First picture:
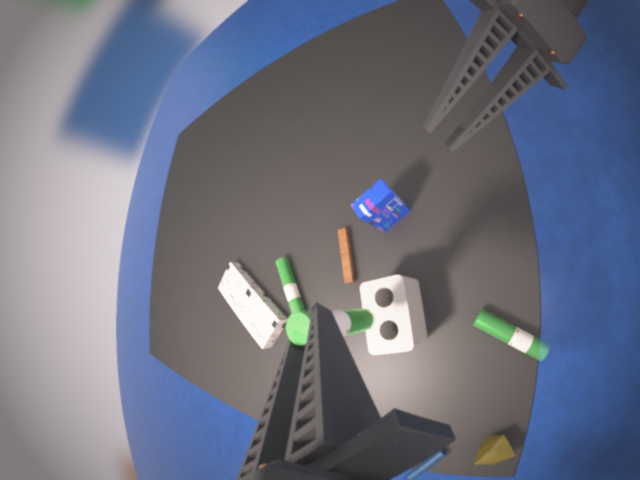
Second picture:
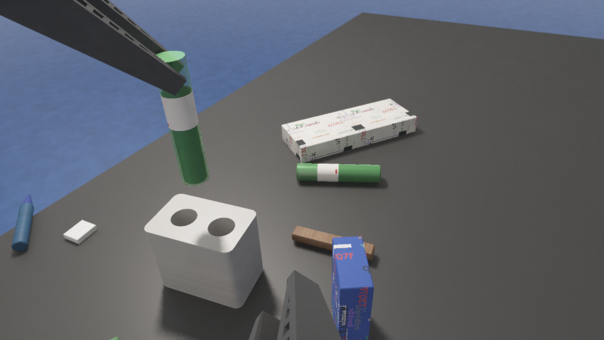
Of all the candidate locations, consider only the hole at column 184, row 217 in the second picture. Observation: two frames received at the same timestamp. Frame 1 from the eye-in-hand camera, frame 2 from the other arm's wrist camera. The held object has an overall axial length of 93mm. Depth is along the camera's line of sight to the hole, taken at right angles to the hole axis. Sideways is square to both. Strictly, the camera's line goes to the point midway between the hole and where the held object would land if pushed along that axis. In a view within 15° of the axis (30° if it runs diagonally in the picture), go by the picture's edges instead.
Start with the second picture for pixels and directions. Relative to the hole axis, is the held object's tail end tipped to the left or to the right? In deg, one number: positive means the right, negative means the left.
0.0
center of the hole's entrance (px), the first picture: x=388, y=330
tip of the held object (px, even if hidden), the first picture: x=365, y=319
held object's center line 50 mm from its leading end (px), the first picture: x=336, y=323
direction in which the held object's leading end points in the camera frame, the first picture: [0.57, 0.19, 0.80]
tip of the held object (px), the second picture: x=196, y=178
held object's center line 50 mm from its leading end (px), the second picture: x=182, y=118
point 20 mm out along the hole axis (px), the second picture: x=178, y=197
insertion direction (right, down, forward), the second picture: [0.03, 0.81, 0.58]
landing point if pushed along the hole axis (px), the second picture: x=204, y=216
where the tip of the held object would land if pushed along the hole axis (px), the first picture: x=381, y=316
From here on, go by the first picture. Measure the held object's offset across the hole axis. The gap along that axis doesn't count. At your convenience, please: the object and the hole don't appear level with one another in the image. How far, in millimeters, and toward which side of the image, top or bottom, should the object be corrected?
Toward the bottom, 15.8 mm
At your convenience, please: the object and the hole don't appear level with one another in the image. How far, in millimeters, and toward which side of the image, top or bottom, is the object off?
Toward the top, 15.8 mm
